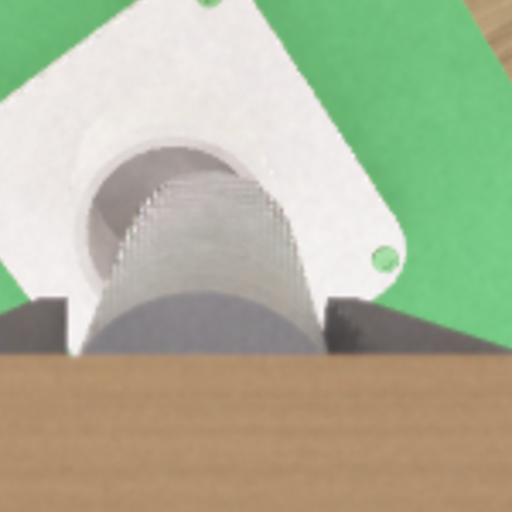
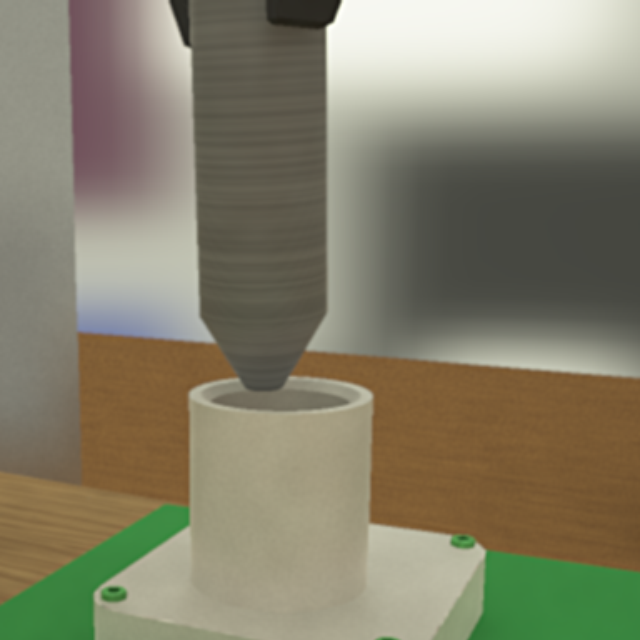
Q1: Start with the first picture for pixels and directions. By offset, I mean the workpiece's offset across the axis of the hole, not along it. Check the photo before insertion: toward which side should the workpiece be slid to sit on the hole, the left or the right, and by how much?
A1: The left, 5.7 mm
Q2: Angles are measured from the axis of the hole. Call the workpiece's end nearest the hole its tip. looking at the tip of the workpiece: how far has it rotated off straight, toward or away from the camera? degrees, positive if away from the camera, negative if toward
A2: +4°
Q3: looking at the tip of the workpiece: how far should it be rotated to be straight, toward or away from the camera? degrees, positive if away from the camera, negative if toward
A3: -4°
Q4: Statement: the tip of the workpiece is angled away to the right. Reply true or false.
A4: true
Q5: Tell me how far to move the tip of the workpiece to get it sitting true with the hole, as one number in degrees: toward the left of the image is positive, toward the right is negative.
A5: 3°
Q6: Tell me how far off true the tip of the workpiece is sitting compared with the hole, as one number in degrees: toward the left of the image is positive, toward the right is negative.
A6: -3°
